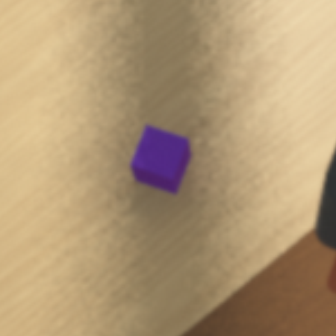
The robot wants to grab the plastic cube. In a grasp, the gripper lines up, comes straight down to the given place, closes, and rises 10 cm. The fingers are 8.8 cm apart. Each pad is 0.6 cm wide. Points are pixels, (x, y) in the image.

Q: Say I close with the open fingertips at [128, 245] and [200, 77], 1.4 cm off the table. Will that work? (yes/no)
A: yes
